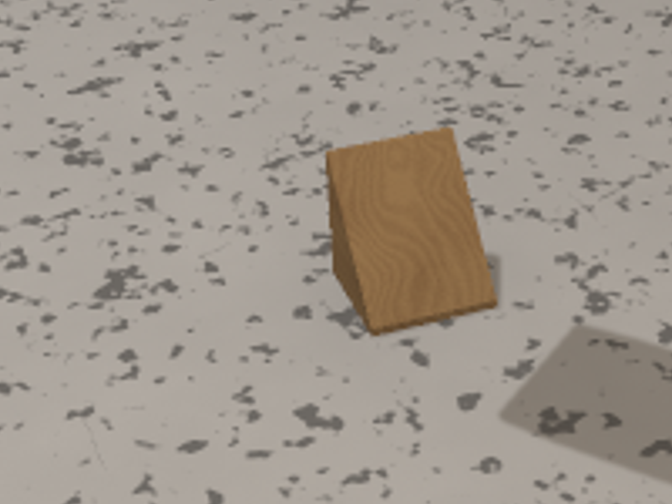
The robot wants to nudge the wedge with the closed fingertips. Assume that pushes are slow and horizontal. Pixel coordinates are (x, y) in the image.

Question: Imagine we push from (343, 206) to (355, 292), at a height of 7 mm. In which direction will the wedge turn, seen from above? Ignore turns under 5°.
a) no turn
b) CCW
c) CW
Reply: b
